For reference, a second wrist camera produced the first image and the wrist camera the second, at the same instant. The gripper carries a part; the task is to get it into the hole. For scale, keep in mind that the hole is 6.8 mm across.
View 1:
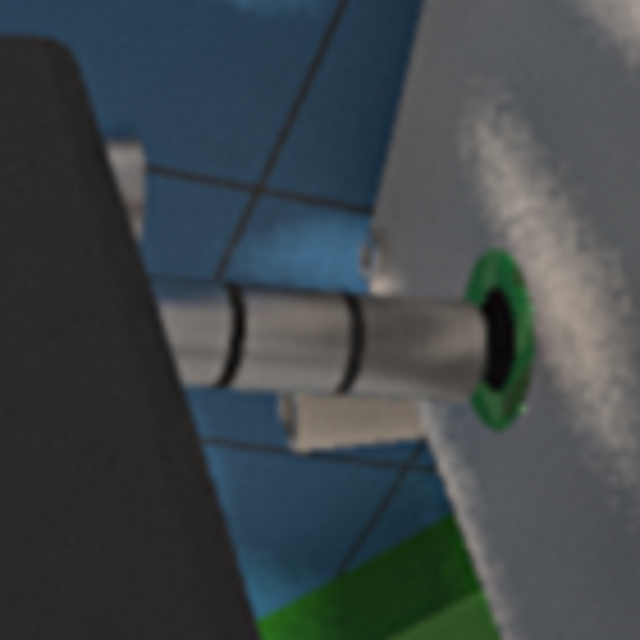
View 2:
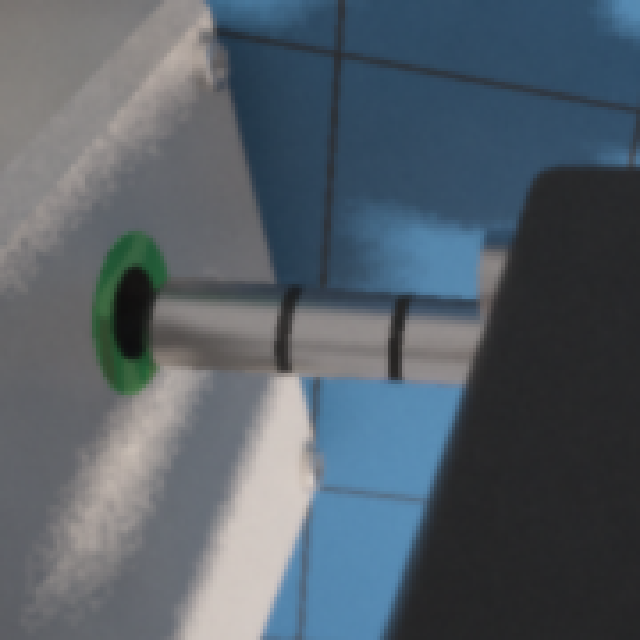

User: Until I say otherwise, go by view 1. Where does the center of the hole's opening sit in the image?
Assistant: (495,339)

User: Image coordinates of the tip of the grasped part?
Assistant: (474,352)

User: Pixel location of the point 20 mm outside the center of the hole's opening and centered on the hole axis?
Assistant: (191,347)

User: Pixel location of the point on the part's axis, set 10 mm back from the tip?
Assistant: (329,342)

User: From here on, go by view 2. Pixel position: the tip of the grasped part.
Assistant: (154,320)

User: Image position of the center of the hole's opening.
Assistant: (134,312)

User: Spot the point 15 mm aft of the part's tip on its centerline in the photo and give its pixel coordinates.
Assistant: (375,335)

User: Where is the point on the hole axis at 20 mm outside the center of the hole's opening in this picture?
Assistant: (421,307)

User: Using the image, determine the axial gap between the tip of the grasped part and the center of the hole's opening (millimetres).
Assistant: 1.8 mm

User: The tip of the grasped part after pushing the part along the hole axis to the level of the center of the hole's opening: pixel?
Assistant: (128,320)

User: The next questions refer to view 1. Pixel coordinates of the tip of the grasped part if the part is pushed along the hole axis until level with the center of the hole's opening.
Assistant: (500,351)

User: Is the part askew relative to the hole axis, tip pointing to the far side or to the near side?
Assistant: far side

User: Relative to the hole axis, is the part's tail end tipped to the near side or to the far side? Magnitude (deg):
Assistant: near side, 5°

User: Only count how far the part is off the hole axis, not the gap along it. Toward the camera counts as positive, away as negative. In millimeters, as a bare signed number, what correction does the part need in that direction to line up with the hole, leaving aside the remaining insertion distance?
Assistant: -0.7

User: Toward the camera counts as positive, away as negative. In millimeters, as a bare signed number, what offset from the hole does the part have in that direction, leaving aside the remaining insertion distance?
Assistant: 0.7

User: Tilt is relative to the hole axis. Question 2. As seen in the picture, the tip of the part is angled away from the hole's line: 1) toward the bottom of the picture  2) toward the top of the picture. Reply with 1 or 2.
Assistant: 1

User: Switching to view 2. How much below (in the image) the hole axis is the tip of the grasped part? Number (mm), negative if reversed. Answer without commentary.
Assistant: 0.6

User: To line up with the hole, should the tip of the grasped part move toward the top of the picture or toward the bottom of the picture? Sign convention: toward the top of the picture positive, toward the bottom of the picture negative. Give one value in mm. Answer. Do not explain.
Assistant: 0.6
